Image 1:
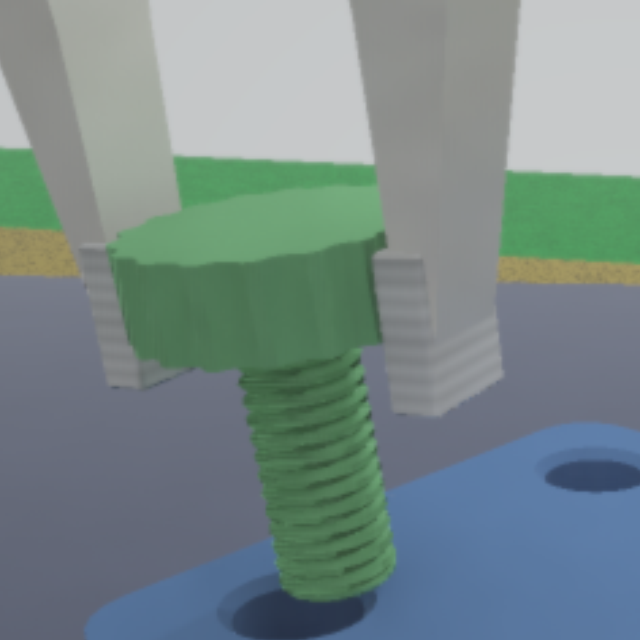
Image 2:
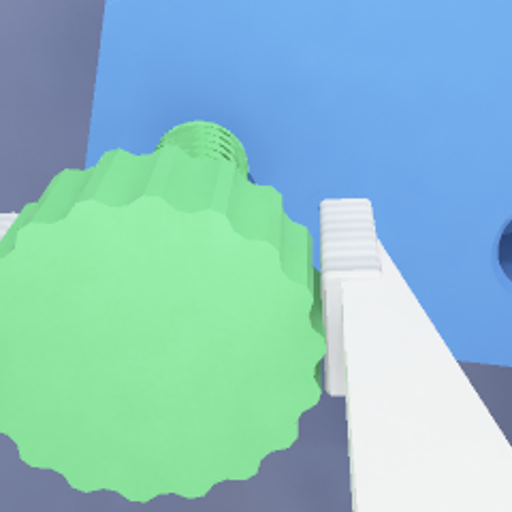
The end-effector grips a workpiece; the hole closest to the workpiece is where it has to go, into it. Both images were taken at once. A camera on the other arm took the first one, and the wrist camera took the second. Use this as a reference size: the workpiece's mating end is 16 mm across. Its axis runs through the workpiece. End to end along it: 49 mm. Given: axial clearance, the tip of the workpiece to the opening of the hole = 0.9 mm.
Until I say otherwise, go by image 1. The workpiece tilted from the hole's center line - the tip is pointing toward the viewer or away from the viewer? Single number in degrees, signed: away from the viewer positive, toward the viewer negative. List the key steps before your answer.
If it were straight, the workpiece would be seen about 64° from end-on
It's seen about 63° from end-on
Its back end leans 64 - 63 = 1° toward the viewer, so its tip points away from the viewer
Answer: 1

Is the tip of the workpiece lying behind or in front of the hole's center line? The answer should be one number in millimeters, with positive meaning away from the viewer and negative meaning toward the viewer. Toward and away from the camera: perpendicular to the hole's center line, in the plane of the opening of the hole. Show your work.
Image 1: tip at [339, 574], hole at [297, 603]
Image 2: tip at [200, 163], hole at [199, 206]
Let g be the gap along the axis, d the offset away from image 1's camera, and s the offset to the right in image 1
s ≈ 5.6 mm
In image 1 it looks 3.3 mm out along the axis: 0.89 g + 0.45 d - 0.01 s = 3.3
In image 2 it looks -0.9 mm across the axis (right is positive): -0.79 d + 0.61 s = -0.9
Solving: g = 1.0 mm, d = 5.5 mm
Answer: 5.5

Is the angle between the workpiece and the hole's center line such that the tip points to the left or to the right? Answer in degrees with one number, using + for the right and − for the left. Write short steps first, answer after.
Tip at [339, 574]
30 mm back along its center line: [300, 366]
If it were straight, that would be at [325, 362]
The difference has a component of 25.9 px to the left
At about 8.11 px/mm, that's 25.9 / 8.11 = 3.2 mm
Its back end leans asin(3.2 / 30) = 6° that way, so its tip points to the right
Answer: 6

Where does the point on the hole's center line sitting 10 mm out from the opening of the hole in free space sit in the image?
[292, 533]

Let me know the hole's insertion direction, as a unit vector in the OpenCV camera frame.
[-0.01, 0.94, 0.33]

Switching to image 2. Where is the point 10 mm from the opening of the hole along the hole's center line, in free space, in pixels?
[195, 231]

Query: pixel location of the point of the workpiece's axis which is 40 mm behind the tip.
[158, 309]

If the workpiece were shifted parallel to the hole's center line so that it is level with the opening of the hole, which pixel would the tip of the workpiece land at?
[201, 161]

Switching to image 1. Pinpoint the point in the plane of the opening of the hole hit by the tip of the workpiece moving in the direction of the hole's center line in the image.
[340, 580]
